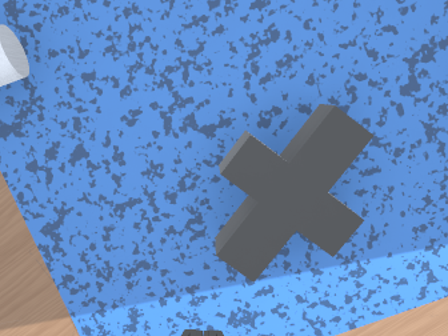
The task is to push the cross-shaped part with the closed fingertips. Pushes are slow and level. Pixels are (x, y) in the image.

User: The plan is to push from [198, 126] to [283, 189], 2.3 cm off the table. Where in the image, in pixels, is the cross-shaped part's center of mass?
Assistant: [287, 191]

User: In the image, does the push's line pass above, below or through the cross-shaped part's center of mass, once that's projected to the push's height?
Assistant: Through it

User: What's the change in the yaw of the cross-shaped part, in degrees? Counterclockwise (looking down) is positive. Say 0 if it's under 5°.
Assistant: 0
